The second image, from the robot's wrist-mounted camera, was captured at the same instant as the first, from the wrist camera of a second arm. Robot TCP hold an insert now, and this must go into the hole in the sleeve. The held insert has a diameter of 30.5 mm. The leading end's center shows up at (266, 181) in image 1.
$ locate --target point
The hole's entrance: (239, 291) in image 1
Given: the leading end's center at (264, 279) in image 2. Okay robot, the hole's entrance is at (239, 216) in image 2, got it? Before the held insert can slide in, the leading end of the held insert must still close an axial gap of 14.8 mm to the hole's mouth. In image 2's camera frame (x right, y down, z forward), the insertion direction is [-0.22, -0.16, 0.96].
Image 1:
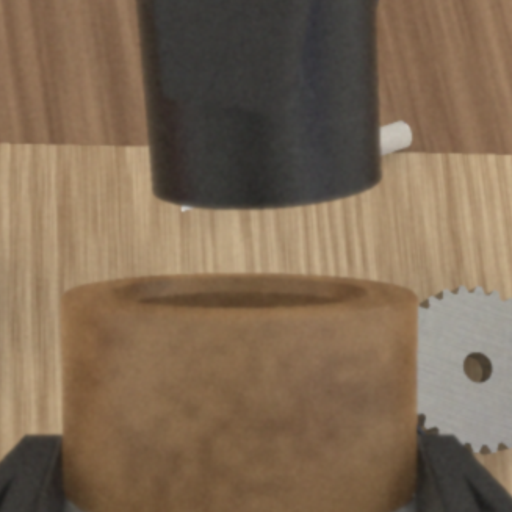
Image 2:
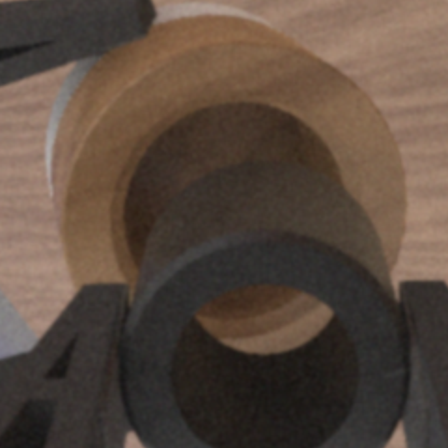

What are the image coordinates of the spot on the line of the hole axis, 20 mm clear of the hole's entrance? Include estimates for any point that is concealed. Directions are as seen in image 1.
(239, 142)

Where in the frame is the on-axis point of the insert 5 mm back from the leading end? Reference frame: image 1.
(264, 144)

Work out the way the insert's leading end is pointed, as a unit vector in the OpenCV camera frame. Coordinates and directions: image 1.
[0.06, 0.96, 0.26]

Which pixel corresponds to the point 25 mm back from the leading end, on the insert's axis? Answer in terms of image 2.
(264, 361)

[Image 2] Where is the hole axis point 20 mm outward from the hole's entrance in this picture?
(271, 264)

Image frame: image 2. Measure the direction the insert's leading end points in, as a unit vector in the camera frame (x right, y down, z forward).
[-0.01, -0.17, 0.99]

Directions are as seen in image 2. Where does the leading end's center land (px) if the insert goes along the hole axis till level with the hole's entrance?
(241, 242)

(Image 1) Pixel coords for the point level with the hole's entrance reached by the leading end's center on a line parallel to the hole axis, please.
(266, 292)

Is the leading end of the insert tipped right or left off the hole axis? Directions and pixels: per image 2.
right

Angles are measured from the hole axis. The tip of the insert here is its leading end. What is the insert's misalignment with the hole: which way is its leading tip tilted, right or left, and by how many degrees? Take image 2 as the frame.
Right, 12 degrees

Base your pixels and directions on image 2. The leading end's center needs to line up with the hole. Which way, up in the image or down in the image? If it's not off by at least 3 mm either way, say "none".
up

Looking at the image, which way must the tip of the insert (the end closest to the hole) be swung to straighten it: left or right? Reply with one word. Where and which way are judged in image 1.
left

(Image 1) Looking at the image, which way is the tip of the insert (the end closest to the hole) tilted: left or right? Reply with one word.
right

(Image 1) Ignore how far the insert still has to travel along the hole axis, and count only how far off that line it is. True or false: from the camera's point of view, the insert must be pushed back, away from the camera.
True

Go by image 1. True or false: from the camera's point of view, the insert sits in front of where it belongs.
True
